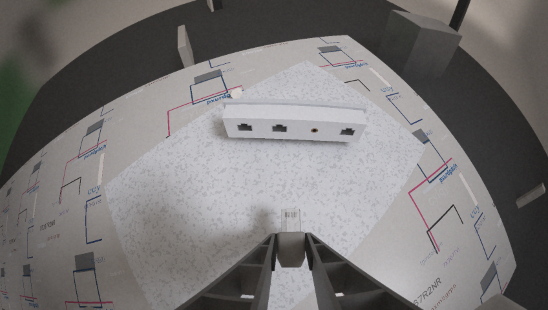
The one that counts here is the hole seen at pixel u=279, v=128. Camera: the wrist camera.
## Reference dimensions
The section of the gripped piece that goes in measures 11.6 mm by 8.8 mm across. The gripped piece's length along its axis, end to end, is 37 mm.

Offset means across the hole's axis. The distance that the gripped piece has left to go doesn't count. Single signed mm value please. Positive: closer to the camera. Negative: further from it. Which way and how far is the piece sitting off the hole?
7.9
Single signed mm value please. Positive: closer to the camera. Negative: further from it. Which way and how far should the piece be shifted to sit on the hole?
-7.9
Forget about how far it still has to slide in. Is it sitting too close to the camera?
Yes
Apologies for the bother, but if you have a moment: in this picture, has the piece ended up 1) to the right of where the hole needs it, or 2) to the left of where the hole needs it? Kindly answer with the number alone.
1
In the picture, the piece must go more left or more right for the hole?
More left
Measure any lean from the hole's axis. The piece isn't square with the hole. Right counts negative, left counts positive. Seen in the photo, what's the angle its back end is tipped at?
-2.6°
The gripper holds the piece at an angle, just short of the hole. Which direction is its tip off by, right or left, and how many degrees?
Left, 2.6 degrees
